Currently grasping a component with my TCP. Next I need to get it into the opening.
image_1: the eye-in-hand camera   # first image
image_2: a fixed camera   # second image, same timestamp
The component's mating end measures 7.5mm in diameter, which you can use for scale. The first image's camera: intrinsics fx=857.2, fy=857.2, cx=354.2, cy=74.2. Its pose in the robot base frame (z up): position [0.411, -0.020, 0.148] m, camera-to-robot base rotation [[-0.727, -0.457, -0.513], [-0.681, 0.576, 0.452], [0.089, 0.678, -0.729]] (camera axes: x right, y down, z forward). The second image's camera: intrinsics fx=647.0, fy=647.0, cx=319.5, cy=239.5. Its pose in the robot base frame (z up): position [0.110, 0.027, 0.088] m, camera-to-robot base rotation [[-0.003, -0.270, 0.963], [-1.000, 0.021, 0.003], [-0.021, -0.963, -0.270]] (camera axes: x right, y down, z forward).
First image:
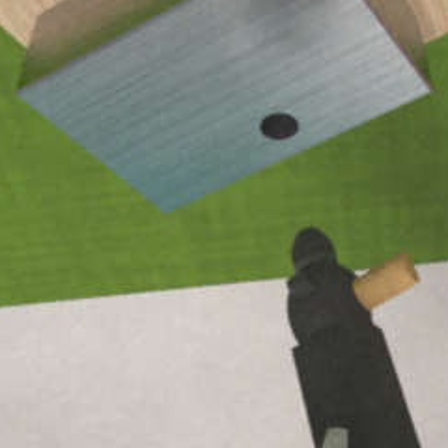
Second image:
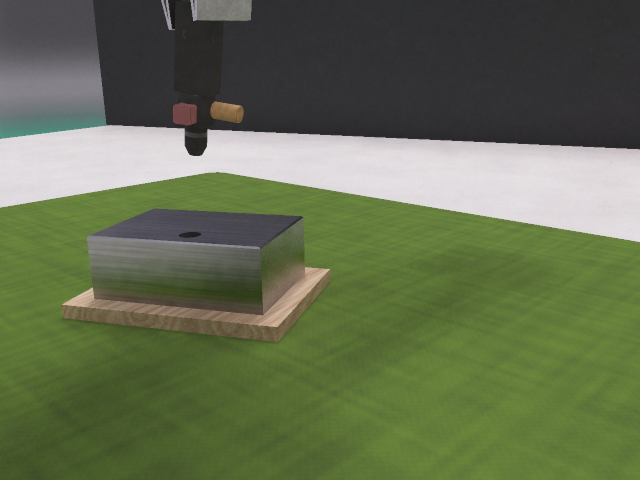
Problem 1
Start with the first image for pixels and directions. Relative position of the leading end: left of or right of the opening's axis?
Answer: Right
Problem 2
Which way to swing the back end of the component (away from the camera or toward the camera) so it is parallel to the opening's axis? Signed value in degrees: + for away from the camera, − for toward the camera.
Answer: 1
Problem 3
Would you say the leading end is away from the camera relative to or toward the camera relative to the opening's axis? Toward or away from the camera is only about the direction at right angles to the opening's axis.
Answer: Toward
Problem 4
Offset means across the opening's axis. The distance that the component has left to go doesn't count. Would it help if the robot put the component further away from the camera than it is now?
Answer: Yes
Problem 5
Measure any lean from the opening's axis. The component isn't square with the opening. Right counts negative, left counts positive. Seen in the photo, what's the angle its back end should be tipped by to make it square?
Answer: 10°
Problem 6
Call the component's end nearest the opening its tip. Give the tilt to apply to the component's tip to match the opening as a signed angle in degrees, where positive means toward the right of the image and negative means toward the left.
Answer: +10°
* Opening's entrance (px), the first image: (279, 126)
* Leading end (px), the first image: (307, 235)
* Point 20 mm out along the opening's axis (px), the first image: (282, 205)
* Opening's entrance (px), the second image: (189, 234)
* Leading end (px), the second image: (195, 154)
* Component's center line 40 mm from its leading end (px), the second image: (199, 30)
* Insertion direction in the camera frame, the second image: [0.02, 0.96, 0.27]
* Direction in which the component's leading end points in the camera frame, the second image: [-0.10, 0.92, 0.39]
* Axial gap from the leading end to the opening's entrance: 28.5 mm
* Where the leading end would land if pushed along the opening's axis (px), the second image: (201, 235)
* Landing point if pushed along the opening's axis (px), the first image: (300, 118)
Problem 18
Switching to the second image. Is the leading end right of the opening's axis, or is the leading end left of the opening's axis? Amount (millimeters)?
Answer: Right, 3.9 mm
